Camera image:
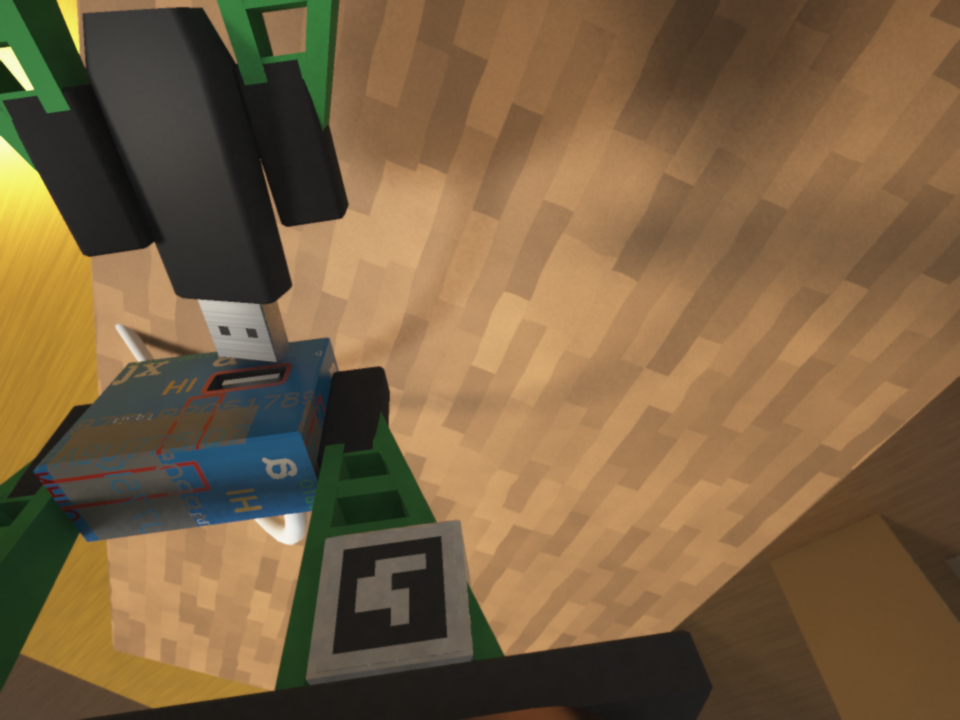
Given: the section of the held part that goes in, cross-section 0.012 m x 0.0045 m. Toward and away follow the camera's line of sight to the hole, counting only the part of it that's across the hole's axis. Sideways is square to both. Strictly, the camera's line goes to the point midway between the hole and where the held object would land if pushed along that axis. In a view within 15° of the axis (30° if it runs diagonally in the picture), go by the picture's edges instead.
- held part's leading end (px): [255, 353]
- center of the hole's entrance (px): [247, 378]
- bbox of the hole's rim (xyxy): [205, 365, 288, 391]
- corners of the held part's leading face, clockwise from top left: [218, 357], [233, 343], [291, 349], [278, 363]
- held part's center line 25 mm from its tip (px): [209, 215]
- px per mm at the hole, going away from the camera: 2.8
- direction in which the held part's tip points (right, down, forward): [0.04, 0.84, 0.55]
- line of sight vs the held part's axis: 61°
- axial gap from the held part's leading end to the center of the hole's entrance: 1.6 mm
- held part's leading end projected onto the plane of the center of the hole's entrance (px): [257, 360]

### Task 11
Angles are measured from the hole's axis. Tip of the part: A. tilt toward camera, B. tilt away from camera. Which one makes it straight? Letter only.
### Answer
A

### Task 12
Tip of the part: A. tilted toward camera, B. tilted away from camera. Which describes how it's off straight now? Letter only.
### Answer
B

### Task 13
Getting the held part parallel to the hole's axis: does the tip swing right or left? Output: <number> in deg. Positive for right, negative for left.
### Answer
2

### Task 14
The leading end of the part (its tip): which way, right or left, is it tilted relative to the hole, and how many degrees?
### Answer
Left, 2°

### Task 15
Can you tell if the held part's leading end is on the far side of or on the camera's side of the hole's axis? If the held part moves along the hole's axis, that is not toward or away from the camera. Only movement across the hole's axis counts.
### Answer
far side

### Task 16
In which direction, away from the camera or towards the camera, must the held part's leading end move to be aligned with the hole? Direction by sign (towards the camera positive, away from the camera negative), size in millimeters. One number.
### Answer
5.1

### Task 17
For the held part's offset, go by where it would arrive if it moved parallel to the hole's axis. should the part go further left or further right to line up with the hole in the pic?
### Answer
further left

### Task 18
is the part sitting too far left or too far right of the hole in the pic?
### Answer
too far right

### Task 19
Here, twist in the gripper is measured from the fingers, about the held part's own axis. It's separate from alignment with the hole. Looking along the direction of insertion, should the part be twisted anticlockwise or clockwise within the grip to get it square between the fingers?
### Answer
anticlockwise

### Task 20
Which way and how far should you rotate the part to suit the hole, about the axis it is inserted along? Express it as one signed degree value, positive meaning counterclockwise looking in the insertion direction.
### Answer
+18°
